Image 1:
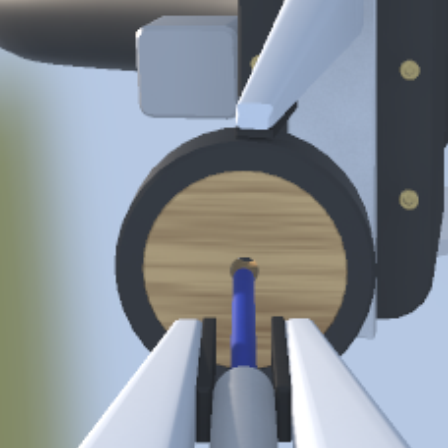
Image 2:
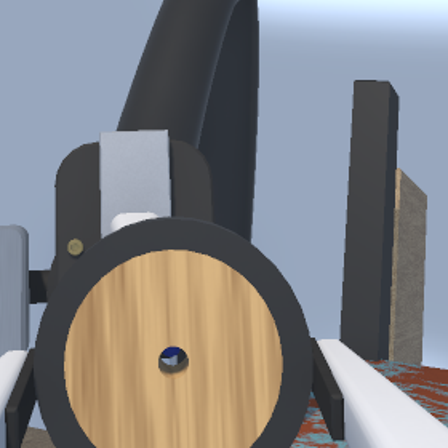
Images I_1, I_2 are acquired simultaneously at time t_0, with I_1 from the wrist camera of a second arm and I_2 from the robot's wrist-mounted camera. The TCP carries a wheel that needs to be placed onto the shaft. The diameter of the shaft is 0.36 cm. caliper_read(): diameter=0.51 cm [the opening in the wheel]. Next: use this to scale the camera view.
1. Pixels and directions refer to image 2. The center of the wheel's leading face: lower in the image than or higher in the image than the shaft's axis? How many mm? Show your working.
Leading end at (173, 350), shaft at (171, 346)
Gap along the axis ≈ 3.4 mm
Pushed straight on, it lands at (171, 347)
Its miss has a component of 0.9 px toward the bottom of the picture
Scale that way ≈ 5.91 px/mm
Offset = 0.9 / 5.91 = 0.2 mm
=> Lower, 0.2 mm
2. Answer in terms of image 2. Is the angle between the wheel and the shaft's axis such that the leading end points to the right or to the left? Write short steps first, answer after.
Leading end at (173, 350)
10 mm back along its center line: (173, 362)
If it were straight, that would be at (177, 357)
The difference has a component of 4.5 px to the left
At about 6.04 px/mm, that's 4.5 / 6.04 = 0.7 mm
Its tail end leans asin(0.7 / 10) = 4° that way, so its leading end points to the right
=> Right
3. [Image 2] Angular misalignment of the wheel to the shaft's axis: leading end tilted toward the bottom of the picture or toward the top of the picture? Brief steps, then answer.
Leading end at (173, 350)
10 mm back along its center line: (173, 362)
If it were straight, that would be at (177, 357)
The difference has a component of 4.5 px toward the bottom of the picture
At about 6.48 px/mm, that's 4.5 / 6.48 = 0.7 mm
Its tail end leans asin(0.7 / 10) = 4° that way, so its leading end points toward the top of the picture
=> Up
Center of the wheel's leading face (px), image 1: (244, 271)
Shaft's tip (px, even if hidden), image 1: (243, 277)
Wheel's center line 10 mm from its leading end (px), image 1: (247, 249)
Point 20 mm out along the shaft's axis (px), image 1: (243, 242)
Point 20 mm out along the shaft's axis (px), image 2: (181, 362)
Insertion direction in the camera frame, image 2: [-0.08, 0.25, 0.96]
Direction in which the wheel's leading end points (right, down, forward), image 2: [-0.01, 0.18, 0.98]
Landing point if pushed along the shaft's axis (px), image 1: (244, 277)
